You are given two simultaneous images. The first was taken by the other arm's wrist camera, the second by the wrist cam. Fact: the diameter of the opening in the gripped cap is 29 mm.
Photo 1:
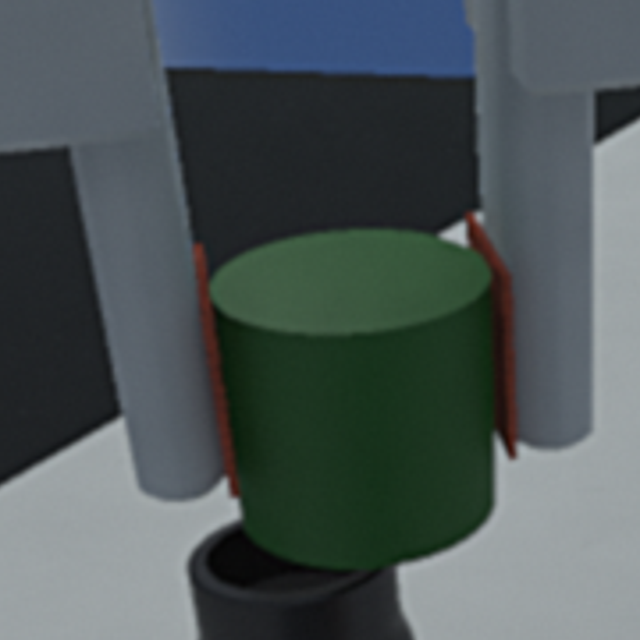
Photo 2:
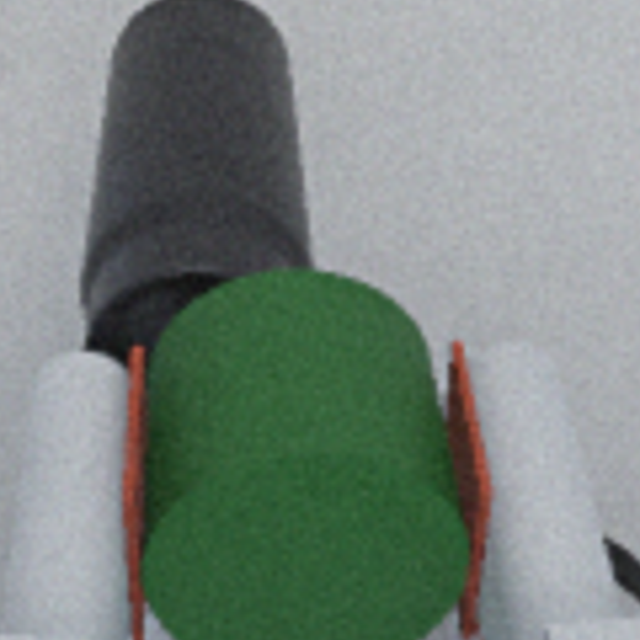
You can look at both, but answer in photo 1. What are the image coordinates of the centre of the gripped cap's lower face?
[368, 502]
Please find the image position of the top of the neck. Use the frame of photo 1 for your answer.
[290, 550]
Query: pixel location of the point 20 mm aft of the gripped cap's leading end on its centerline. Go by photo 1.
[357, 360]
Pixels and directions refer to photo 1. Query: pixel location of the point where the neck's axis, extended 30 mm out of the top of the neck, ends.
[261, 330]
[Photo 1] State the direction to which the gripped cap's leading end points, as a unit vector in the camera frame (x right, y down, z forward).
[0.04, 0.84, 0.55]
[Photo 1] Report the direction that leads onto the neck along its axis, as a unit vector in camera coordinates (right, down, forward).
[0.06, 0.87, 0.49]
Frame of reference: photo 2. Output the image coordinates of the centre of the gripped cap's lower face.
[290, 383]
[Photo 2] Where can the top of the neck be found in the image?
[197, 365]
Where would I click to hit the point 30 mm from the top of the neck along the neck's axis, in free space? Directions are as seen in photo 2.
[195, 530]
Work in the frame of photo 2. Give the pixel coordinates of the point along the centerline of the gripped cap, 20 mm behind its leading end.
[300, 502]
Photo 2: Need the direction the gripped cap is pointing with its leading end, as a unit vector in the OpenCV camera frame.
[0.00, -0.46, 0.89]
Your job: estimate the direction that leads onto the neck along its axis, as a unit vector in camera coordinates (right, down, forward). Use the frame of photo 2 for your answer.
[0.02, -0.40, 0.92]
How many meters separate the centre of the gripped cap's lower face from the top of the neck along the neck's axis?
0.0050 m
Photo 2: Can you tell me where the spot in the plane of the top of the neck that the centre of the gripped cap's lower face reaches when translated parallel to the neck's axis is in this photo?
[288, 359]
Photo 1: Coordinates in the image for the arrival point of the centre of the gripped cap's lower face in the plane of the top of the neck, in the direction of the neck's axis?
[372, 536]
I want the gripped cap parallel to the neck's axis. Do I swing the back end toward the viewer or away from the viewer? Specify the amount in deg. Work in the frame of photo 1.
4 deg away
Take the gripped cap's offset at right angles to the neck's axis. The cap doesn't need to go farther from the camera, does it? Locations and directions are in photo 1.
No, it doesn't.
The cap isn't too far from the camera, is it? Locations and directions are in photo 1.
Yes, it is.
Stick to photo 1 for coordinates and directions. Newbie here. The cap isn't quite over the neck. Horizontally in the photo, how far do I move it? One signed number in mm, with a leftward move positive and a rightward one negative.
+10.7 mm
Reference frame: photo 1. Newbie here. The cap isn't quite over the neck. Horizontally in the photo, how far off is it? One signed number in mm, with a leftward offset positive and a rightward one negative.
-10.7 mm
